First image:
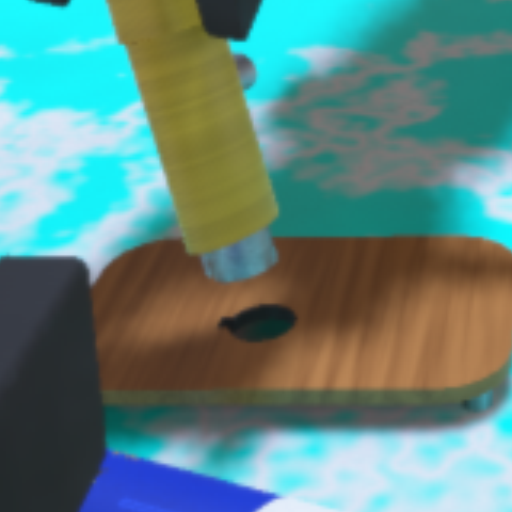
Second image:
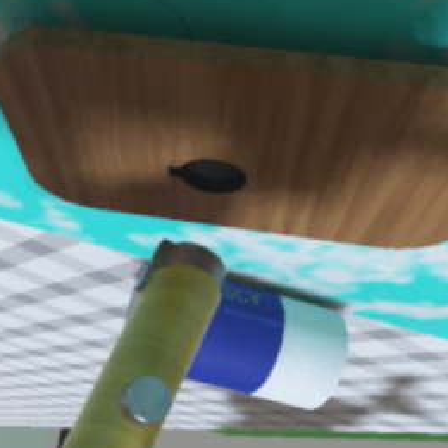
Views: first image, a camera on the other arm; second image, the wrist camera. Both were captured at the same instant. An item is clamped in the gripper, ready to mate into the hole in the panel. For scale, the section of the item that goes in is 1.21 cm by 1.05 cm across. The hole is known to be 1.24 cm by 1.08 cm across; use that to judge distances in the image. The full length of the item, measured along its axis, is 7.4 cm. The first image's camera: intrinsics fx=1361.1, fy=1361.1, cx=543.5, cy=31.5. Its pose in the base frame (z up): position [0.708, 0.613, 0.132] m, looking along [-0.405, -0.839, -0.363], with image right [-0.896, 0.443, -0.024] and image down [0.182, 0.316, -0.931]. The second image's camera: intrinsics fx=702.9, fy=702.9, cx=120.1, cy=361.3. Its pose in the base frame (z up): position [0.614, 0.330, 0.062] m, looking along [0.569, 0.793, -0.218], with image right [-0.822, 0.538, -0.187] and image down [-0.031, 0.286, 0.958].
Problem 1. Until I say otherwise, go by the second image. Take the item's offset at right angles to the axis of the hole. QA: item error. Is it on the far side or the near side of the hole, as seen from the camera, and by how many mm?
Far side, 5 mm

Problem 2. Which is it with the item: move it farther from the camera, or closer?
Move it closer to the camera, 5 mm.

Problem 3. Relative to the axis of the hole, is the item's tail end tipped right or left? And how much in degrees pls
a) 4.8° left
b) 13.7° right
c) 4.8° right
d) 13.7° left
d

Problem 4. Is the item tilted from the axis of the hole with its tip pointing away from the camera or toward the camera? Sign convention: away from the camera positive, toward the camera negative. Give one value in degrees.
10.8

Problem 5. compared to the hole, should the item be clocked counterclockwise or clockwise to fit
counterclockwise
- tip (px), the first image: [246, 269]
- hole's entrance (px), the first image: [262, 322]
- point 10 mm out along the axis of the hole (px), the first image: [256, 269]
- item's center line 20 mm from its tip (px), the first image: [210, 150]
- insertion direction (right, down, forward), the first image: [0.02, 0.93, 0.36]
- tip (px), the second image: [197, 261]
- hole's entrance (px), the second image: [212, 177]
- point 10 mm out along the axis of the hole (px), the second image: [202, 234]
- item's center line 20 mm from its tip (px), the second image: [147, 363]
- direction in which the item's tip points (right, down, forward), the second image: [0.42, -0.83, 0.37]
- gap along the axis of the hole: 1.3 cm
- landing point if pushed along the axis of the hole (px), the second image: [209, 190]
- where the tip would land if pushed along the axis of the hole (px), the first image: [254, 338]
